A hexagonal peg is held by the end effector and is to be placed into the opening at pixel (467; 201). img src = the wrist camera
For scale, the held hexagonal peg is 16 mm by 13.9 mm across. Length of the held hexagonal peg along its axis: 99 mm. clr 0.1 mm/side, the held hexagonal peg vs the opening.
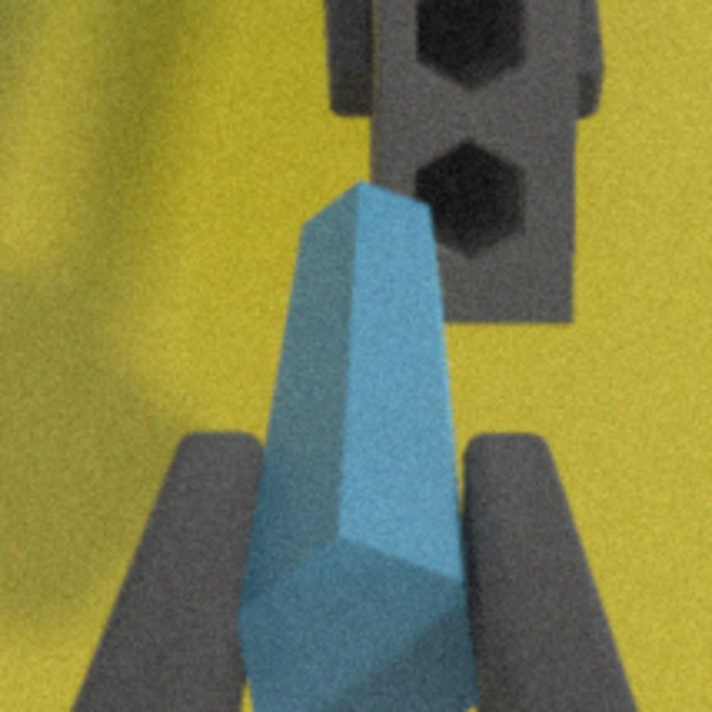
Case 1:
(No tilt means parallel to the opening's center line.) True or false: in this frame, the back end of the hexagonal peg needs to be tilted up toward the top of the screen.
True
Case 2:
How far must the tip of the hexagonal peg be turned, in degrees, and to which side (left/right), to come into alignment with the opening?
2 degrees, left
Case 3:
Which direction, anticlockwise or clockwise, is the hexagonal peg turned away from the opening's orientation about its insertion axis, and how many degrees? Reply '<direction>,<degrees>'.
anticlockwise,9
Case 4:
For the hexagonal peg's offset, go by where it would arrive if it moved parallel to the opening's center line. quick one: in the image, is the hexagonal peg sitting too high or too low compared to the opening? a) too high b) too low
a
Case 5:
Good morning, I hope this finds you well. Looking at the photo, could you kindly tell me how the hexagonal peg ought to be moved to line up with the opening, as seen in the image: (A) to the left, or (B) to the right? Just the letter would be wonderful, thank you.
B
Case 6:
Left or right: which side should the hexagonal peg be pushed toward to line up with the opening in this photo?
right
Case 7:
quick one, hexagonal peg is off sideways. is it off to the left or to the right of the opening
to the left
